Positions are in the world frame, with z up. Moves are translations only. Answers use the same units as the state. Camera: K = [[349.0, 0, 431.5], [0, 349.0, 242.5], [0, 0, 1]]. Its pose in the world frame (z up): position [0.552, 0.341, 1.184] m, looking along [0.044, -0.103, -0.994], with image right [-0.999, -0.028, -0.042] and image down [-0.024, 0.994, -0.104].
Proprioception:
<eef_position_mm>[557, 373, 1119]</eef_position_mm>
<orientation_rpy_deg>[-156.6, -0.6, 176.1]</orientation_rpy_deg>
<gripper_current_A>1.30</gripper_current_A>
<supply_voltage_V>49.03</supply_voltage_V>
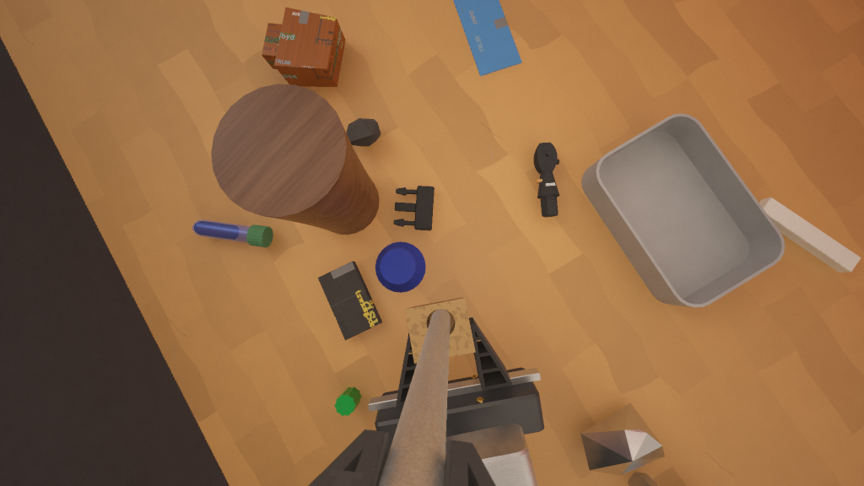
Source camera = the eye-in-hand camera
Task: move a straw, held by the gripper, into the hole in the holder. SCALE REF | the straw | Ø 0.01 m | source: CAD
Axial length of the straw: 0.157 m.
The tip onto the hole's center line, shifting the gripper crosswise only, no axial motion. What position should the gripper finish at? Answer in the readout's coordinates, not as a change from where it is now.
[558, 378, 1119]
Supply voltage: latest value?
49.03 V
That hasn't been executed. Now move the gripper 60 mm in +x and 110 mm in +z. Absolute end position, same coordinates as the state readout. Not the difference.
[617, 373, 1229]
